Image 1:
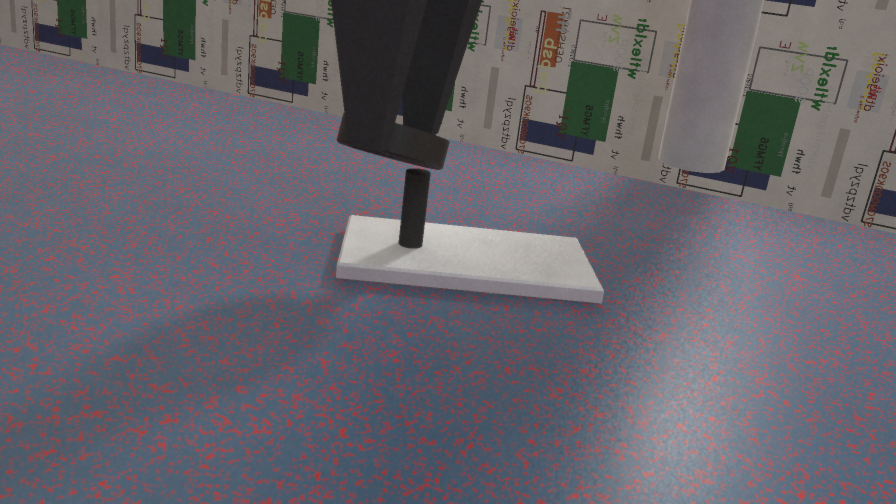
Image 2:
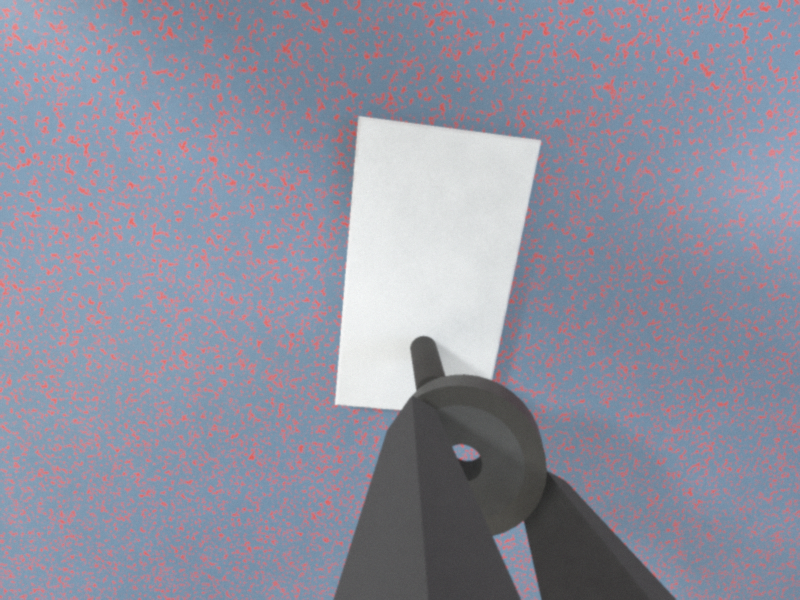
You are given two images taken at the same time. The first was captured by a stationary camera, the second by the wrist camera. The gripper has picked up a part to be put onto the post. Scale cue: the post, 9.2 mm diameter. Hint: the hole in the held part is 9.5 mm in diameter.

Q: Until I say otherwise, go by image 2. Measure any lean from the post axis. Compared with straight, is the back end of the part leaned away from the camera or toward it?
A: Toward the camera
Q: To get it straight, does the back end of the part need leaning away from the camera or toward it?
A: Away from the camera
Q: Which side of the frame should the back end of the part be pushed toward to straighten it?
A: Right
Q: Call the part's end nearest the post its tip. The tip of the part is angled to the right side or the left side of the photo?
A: It is angled to the right side.
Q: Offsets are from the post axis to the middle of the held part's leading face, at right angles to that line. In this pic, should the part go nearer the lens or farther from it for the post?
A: Nearer
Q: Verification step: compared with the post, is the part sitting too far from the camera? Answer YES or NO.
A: YES
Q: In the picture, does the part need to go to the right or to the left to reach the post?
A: It needs to go to the left.
